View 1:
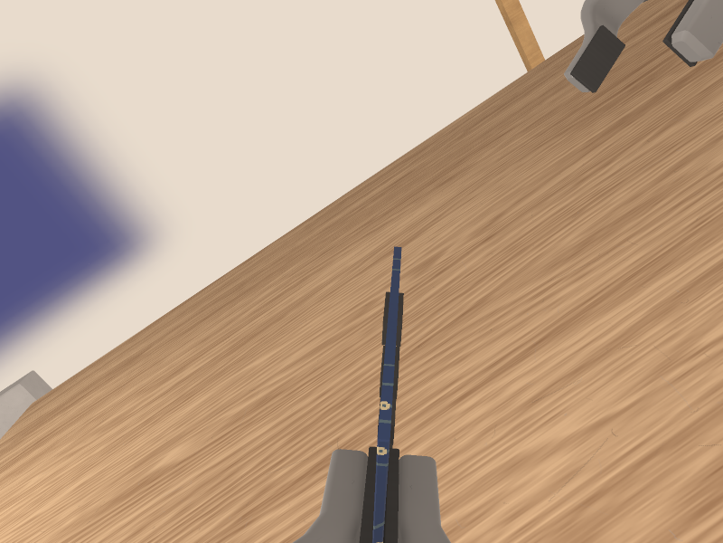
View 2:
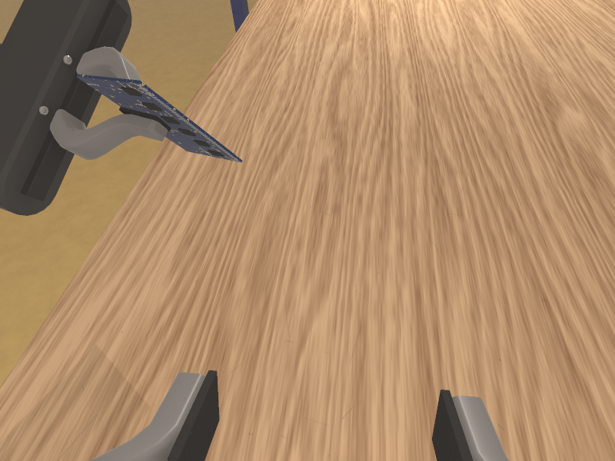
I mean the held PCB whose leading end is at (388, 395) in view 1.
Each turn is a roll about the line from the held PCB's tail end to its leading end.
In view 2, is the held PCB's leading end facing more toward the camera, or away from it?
toward
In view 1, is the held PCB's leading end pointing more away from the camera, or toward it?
away
